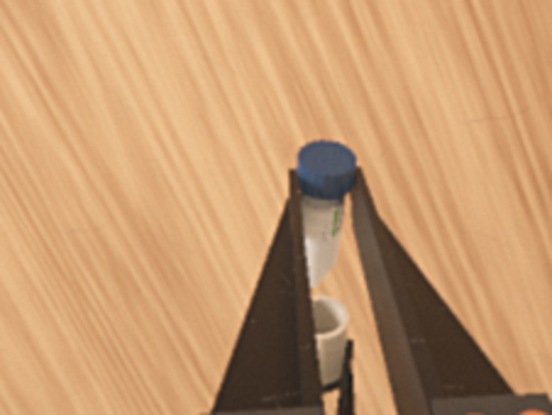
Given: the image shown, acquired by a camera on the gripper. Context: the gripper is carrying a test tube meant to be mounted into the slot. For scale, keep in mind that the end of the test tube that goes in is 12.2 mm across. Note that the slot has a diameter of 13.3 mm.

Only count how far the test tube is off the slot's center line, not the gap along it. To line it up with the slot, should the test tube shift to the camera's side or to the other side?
the camera's side

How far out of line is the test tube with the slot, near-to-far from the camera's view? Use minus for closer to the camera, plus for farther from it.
+2.0 mm

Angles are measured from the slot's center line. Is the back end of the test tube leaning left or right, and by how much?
Right, 5°

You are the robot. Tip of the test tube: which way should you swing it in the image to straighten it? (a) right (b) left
a

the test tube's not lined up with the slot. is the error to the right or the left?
to the left

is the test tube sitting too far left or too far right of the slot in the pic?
too far left
